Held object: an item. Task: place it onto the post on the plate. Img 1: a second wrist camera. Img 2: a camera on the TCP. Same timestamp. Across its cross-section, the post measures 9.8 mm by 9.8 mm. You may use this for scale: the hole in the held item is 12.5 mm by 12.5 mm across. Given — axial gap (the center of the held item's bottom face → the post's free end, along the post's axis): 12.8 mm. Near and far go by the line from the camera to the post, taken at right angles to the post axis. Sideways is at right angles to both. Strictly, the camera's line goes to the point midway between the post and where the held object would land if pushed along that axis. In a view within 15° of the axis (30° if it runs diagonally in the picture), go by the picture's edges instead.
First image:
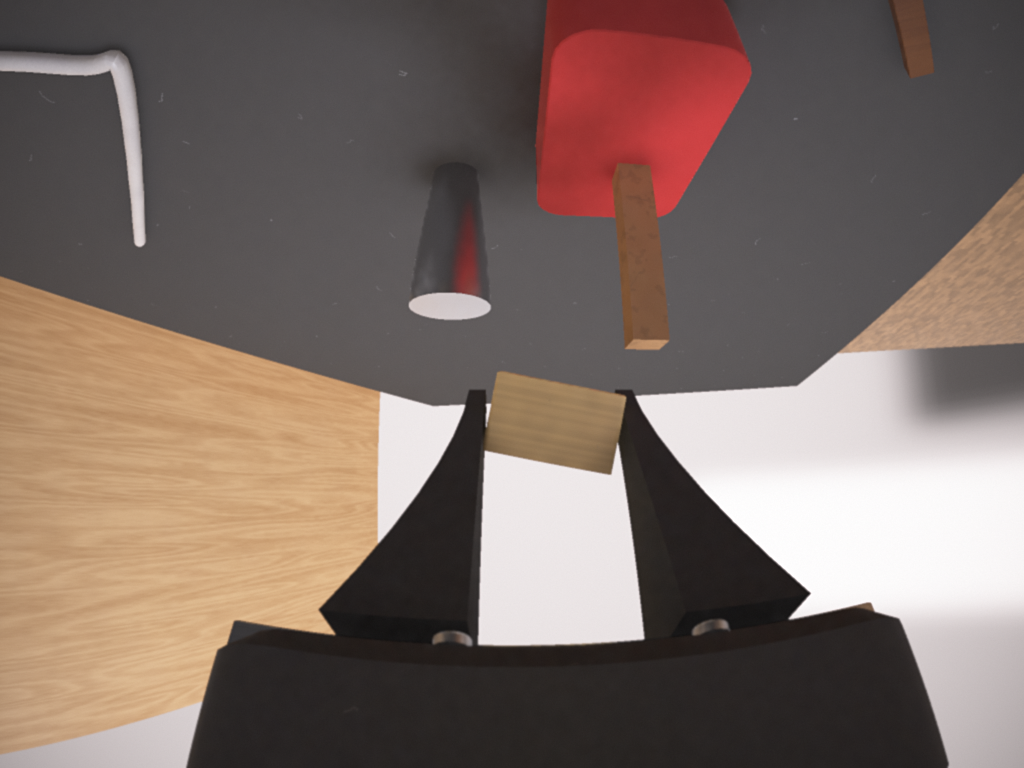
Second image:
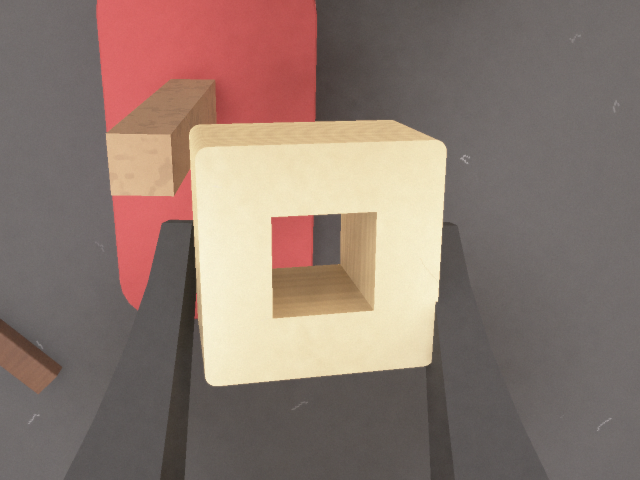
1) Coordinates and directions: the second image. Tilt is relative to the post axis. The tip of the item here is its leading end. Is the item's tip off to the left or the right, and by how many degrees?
The left, 8.7°
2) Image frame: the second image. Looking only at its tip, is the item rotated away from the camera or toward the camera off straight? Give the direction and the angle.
Away from the camera, 8.3°
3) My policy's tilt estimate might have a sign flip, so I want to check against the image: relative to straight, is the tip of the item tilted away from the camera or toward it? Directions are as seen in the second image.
The tip is tilted away from the camera.
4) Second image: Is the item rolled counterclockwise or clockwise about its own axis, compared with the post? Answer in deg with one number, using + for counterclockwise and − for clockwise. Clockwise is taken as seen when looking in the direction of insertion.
0.5
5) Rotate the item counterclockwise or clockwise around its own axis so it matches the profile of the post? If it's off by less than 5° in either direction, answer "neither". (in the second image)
neither
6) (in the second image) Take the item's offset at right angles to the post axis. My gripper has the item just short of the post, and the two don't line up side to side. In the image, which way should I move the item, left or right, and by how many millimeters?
Left, 24.5 mm
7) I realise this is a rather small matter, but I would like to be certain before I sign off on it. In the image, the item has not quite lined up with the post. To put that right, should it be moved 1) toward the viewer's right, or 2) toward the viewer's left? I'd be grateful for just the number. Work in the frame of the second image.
2
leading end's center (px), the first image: [557, 389]
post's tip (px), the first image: [646, 344]
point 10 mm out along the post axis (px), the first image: [648, 381]
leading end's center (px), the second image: [297, 225]
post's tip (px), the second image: [140, 165]
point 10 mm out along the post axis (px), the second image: [124, 184]
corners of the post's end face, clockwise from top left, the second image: [105, 133], [170, 134], [174, 196], [111, 195]
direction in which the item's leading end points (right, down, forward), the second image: [-0.21, -0.29, 0.93]
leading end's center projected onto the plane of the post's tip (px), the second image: [299, 197]
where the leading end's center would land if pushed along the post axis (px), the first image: [556, 338]
